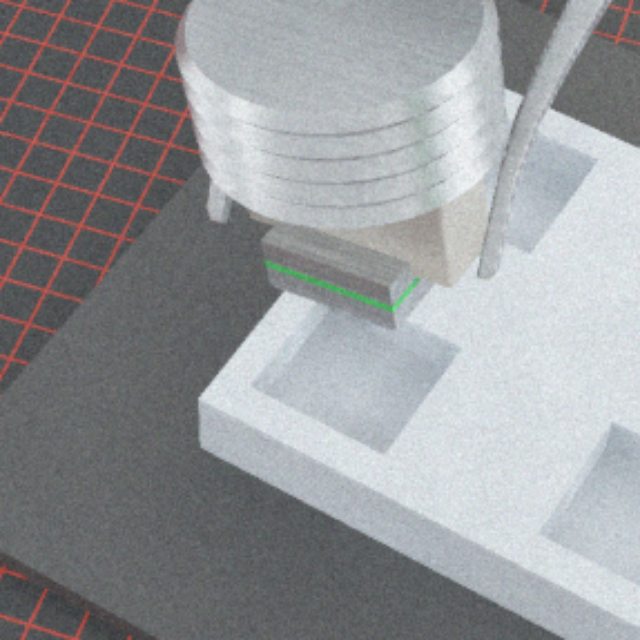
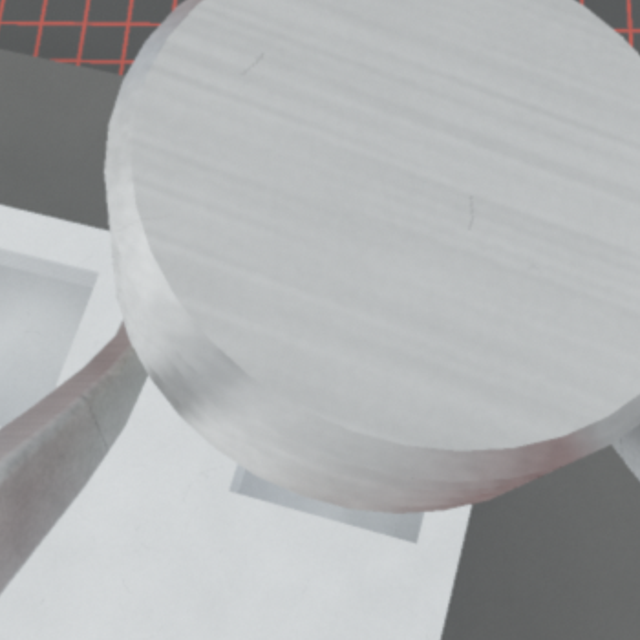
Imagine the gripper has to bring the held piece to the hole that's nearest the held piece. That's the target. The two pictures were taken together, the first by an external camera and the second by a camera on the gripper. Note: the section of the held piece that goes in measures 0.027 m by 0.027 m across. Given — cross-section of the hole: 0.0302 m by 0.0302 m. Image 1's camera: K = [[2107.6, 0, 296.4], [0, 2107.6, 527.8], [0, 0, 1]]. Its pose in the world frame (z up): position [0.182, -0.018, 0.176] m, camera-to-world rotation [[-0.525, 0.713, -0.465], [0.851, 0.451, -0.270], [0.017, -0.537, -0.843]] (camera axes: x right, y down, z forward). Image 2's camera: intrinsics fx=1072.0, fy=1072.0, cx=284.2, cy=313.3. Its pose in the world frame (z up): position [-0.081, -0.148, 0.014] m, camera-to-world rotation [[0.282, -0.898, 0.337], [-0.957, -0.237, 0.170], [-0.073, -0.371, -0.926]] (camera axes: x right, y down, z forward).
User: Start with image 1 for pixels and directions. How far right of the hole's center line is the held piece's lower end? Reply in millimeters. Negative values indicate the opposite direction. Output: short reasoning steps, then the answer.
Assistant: Tip at (374,263), hole at (356,366)
Gap along the axis ≈ 32.6 mm
Pushed straight in, it lands at (365,372)
Its miss has a component of 9.6 px right
Scale that way ≈ 5.16 px/mm
Offset = 9.6 / 5.16 = 1.9 mm
So: 1.9
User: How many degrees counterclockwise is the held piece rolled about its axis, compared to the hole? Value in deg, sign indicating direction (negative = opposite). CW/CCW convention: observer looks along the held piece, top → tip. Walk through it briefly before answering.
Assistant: Across its tip, its midline runs from (315,242) to (434,284)
Matched to the hole, that would run from (314,244) to (435,283)
So it's rolled about 2° clockwise
So: -2
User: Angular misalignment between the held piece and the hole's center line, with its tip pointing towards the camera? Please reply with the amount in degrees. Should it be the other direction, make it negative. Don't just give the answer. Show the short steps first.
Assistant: Tip at (374,263)
50 mm back along its center line: (336,40)
If it were straight, that would be at (389,63)
The difference has a component of 23.8 px away from the camera
At about 4.47 px/mm, that's 23.8 / 4.47 = 5.3 mm
Its top leans asin(5.3 / 50) = 6° that way, so its tip points towards the camera
So: 6
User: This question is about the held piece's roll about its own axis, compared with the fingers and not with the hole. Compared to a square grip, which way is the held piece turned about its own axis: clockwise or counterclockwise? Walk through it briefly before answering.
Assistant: Across its tip, its midline runs from (315,242) to (434,284)
Square in the fingers, that would run from (306,258) to (443,268)
So it's rolled about 19° clockwise
So: Clockwise
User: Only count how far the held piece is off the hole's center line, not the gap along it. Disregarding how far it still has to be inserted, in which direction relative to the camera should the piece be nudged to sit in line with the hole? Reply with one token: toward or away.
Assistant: away
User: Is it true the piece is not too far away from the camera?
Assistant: Yes
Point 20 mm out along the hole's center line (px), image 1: (361,301)
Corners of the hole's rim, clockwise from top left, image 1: (330,282), (462,347), (384,455), (249,385)
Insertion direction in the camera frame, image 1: [-0.02, 0.54, 0.84]
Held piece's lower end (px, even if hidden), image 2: (326,352)
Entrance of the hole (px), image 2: (346,425)
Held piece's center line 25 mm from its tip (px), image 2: (362,290)
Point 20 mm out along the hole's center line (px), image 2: (344,387)
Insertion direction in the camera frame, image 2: [0.07, 0.37, 0.93]
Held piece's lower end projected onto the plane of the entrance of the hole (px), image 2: (334,421)
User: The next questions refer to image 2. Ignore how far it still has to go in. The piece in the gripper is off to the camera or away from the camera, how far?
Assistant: Away from the camera, 0.9 mm.
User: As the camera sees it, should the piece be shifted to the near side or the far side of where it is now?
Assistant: the near side
